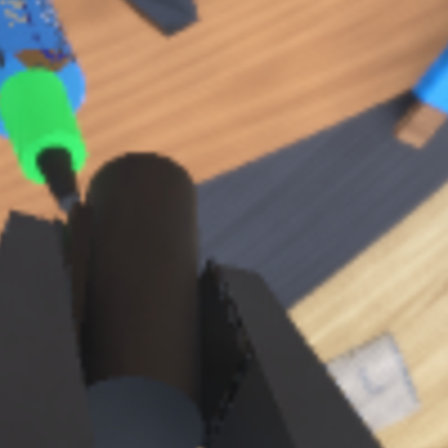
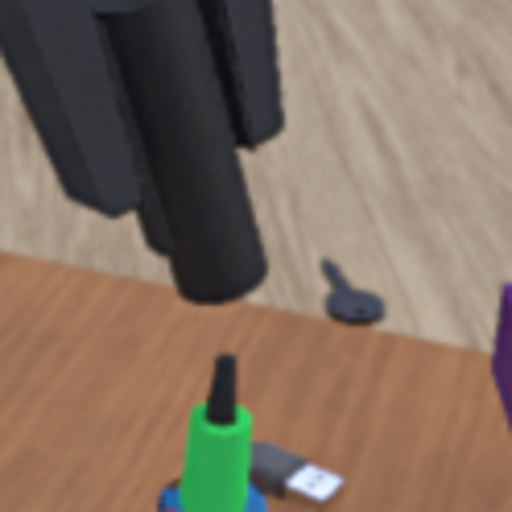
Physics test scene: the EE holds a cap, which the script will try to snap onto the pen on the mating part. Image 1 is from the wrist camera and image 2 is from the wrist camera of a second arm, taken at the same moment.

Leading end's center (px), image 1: [141, 198]
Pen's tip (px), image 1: [70, 204]
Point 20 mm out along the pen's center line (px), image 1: [106, 301]
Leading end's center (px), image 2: [222, 277]
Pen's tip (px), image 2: [226, 358]
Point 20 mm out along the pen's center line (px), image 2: [238, 239]
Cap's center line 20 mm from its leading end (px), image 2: [190, 168]
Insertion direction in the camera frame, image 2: [-0.05, 0.84, 0.54]
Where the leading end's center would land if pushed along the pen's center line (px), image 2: [218, 325]
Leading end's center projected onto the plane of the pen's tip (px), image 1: [124, 160]
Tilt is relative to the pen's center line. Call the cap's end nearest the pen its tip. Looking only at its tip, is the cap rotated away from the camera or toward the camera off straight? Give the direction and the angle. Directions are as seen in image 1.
Away from the camera, 16°
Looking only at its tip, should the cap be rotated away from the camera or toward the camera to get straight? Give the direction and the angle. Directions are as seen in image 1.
Toward the camera, 16°
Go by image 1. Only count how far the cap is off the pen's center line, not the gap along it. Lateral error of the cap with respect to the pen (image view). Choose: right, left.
Right
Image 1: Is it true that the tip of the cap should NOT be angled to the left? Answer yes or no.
no
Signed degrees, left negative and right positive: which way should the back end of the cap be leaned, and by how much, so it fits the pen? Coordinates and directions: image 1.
+13°
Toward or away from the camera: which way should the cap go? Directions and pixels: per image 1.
Away from the camera
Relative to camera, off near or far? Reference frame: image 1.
Near
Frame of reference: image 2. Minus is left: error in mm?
-1.8 mm
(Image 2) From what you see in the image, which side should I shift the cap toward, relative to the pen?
The right
